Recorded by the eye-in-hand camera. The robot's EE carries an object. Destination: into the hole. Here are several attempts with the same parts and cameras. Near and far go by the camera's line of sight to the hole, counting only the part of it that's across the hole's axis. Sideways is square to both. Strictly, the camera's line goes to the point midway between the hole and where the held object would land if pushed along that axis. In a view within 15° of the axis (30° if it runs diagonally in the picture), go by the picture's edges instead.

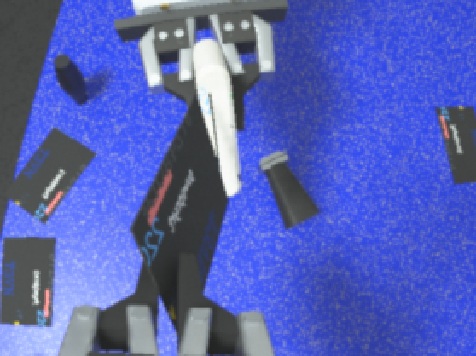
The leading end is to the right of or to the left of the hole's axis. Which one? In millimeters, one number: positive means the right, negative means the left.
-2

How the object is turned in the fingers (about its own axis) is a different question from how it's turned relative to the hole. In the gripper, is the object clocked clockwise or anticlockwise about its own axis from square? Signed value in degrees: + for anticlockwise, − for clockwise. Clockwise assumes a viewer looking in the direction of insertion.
20

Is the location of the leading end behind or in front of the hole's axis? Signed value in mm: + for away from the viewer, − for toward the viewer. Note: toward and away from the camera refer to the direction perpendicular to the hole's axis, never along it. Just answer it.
-7

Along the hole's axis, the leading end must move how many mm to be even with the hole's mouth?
16 mm

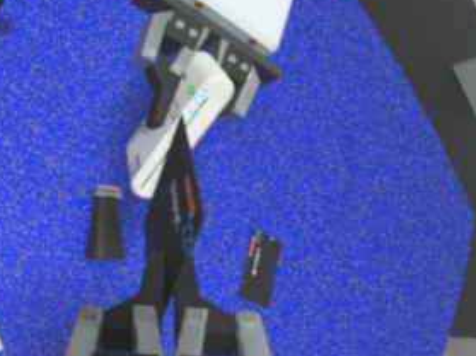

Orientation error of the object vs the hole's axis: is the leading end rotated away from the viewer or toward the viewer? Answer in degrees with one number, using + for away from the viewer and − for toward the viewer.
5

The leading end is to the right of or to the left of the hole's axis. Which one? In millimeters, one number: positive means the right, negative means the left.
-7

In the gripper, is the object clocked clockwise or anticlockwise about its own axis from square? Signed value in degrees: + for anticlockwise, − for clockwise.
-16

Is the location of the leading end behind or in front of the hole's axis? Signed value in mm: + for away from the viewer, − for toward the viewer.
6

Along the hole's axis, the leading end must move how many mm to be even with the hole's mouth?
7 mm

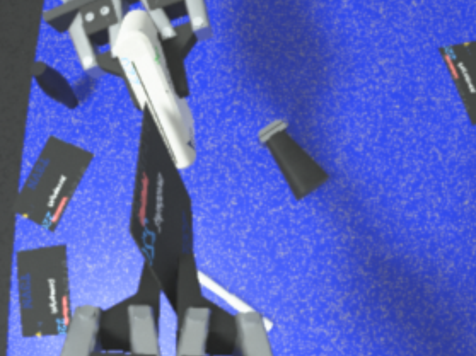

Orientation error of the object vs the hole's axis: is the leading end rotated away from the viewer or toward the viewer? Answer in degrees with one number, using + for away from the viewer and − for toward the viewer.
1

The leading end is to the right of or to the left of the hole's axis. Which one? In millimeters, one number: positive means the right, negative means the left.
6

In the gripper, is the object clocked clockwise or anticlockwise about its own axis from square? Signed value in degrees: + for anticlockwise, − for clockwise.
24

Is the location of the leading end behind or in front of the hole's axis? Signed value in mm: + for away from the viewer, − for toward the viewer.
14

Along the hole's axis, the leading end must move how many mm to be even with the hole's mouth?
9 mm

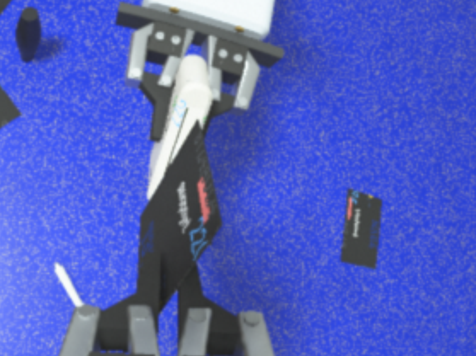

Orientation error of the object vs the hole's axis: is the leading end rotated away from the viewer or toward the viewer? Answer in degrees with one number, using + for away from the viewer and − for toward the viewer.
7

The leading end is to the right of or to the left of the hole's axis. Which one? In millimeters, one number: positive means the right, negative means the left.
-1

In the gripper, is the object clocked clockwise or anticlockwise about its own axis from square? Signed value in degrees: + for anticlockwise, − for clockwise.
-26

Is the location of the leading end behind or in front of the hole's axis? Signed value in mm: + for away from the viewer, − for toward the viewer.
-2

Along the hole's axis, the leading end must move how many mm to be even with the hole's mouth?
14 mm

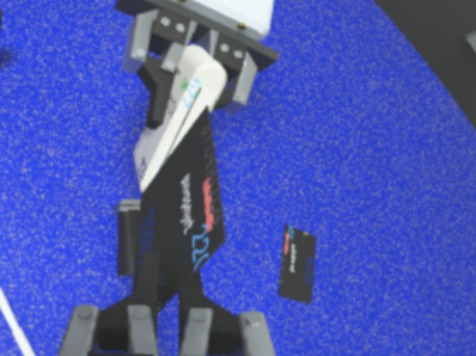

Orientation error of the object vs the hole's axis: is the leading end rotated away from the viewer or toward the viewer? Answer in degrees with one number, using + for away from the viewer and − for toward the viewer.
-3

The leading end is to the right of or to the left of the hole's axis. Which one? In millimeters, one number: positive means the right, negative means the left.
-2

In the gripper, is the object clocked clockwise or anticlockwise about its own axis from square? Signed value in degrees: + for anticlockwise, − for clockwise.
-30

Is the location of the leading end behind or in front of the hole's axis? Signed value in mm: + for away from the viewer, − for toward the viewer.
2

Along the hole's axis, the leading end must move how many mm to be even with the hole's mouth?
5 mm

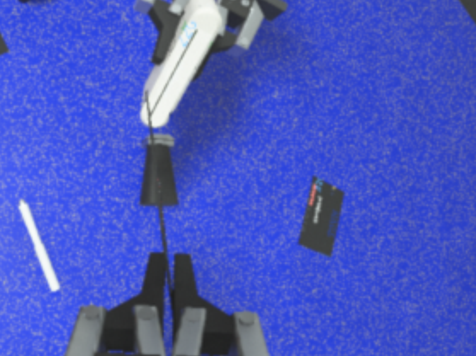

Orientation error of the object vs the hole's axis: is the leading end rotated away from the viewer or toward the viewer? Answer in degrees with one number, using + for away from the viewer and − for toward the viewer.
-2

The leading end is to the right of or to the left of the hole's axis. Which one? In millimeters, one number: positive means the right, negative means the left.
-7

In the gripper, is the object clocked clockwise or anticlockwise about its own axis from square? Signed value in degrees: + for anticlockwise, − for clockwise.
7

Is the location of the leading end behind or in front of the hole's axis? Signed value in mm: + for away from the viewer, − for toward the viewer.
17

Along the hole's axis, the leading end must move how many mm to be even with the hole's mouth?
42 mm

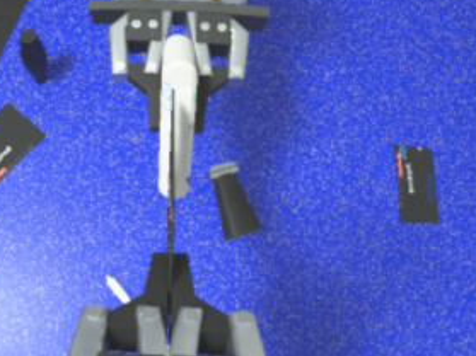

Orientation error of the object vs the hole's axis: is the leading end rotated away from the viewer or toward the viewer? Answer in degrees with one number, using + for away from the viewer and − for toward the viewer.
0

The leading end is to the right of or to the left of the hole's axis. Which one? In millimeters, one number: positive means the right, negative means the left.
0

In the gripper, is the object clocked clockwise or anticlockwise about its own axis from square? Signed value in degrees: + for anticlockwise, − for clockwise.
0

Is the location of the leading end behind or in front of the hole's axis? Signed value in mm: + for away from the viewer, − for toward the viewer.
0

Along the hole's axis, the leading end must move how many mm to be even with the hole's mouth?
7 mm

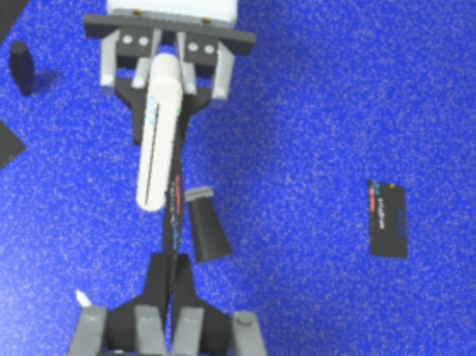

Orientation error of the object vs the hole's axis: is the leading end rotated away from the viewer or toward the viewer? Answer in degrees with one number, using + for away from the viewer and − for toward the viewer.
5

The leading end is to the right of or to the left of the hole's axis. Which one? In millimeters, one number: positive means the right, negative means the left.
8

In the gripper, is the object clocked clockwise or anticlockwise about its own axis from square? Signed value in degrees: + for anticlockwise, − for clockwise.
-5

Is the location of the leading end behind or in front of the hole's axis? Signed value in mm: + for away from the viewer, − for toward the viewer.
2

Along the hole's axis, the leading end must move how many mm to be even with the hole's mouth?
10 mm
